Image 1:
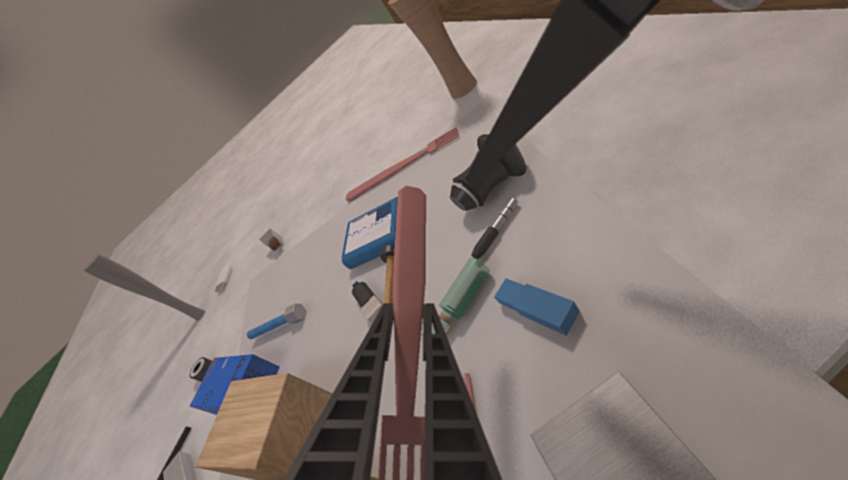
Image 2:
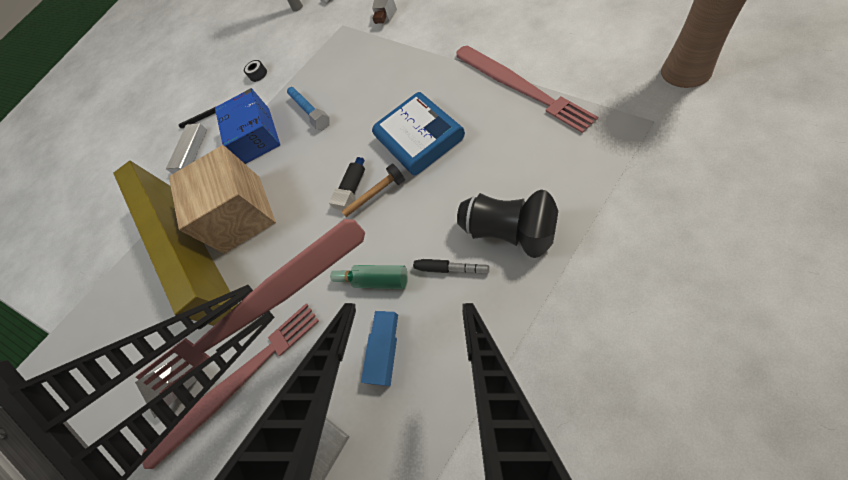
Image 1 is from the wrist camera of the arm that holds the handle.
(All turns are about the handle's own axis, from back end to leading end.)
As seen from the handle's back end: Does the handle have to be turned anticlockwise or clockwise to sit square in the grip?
Anticlockwise

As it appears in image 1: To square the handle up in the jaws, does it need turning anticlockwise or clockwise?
Anticlockwise

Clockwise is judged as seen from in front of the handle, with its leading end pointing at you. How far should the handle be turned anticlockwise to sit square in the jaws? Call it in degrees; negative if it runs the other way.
-17

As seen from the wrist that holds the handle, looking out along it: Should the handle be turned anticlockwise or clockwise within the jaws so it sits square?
Anticlockwise
